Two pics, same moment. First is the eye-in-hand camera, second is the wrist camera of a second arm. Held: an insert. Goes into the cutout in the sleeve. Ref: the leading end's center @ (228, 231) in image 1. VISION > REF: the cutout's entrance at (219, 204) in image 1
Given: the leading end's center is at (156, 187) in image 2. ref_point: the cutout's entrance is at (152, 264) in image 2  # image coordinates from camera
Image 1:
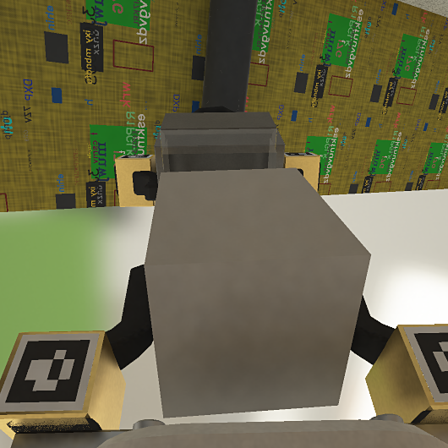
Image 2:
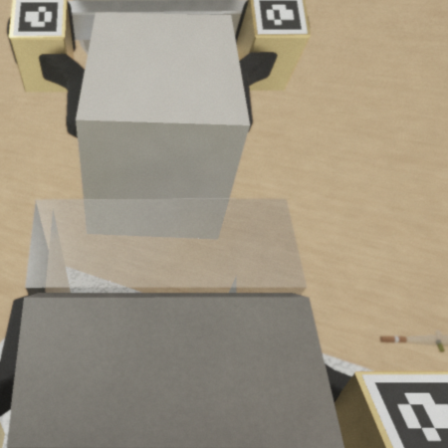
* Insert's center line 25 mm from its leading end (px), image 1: (238, 271)
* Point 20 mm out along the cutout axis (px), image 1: (221, 230)
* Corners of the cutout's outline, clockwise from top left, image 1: (162, 154), (276, 152), (268, 247), (171, 249)
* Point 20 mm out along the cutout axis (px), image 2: (150, 198)
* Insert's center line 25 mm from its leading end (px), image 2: (157, 130)
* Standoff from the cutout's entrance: 28 mm
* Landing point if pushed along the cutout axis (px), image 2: (160, 273)
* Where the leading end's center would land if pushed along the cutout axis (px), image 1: (225, 194)
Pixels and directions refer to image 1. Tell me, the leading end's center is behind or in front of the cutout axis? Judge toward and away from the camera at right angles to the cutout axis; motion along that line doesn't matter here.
In front
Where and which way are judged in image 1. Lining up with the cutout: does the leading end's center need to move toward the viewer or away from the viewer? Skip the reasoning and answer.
Away
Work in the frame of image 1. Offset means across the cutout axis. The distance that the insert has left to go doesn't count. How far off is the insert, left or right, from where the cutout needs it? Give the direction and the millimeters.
3 mm right
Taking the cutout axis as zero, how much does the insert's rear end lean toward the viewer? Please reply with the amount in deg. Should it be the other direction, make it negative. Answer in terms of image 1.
5
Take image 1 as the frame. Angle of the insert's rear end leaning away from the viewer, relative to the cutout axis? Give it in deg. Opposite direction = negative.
-5
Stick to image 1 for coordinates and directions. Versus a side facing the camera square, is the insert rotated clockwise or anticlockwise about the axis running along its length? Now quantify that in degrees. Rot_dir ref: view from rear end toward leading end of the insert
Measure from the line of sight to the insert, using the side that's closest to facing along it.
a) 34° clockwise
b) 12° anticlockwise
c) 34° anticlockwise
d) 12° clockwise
d
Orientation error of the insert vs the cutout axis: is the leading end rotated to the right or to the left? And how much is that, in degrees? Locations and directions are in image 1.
4° left
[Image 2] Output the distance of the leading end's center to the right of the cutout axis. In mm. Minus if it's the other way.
2
